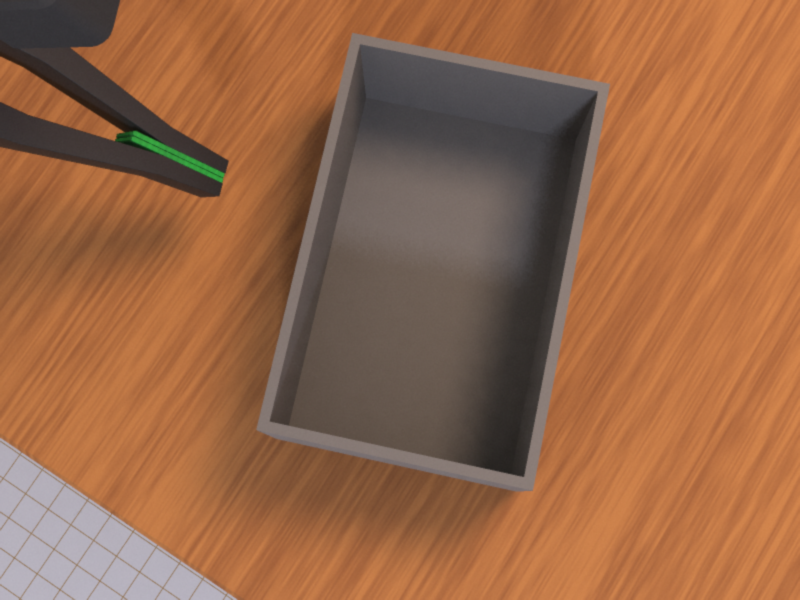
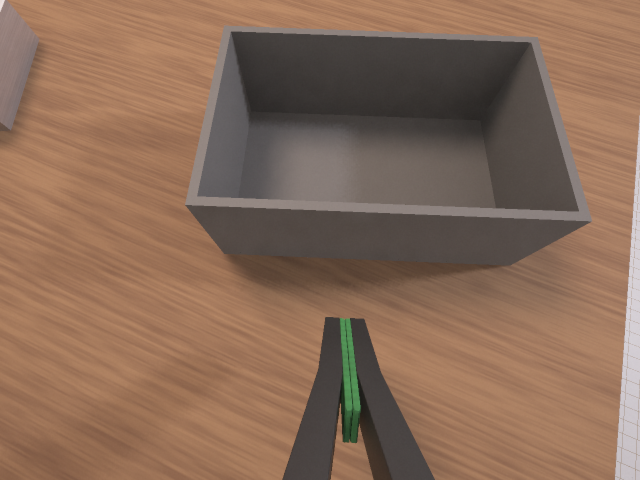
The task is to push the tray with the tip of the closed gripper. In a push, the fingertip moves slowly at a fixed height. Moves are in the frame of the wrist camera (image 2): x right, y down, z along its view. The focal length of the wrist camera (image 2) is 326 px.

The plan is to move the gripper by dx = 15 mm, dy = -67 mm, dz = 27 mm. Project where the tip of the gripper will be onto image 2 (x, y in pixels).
(372, 175)

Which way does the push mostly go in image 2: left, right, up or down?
up

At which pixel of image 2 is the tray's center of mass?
(371, 159)

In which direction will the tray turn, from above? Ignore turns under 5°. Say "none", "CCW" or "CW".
none
